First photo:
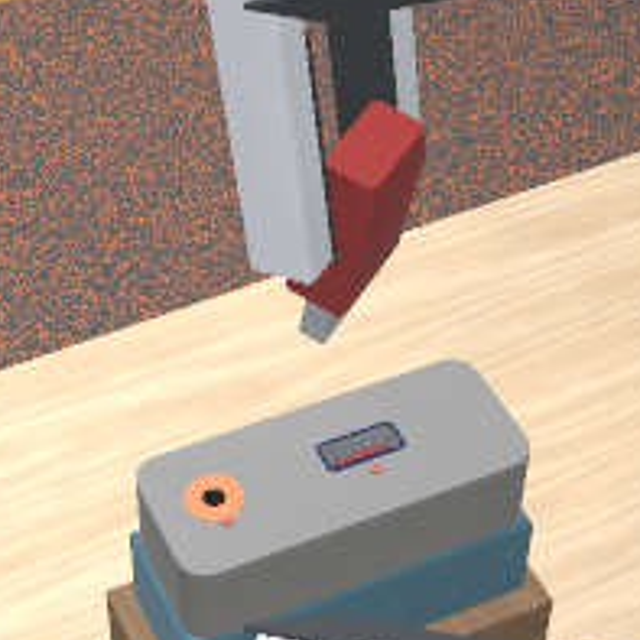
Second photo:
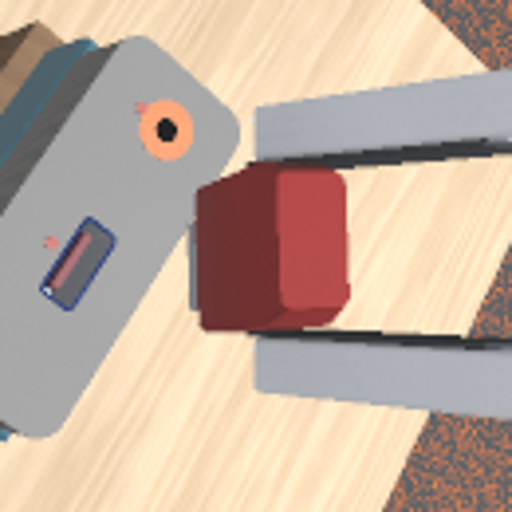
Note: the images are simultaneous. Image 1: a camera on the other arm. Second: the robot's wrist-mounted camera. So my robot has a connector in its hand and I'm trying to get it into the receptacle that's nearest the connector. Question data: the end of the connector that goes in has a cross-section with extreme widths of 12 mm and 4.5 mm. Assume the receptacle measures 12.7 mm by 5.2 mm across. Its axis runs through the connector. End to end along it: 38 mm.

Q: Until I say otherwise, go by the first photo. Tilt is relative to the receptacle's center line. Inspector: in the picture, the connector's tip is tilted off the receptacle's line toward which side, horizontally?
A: Left
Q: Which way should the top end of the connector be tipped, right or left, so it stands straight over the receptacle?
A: It should be tipped left.
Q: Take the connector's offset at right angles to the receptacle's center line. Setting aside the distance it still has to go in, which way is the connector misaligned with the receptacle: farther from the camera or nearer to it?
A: Farther
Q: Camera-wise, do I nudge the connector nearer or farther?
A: nearer
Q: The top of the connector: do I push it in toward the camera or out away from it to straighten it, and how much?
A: Out away from the camera, 8.9 degrees
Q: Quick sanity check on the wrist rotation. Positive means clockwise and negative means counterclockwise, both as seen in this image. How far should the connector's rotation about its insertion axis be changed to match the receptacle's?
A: 35.2°
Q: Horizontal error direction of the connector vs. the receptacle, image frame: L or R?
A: L
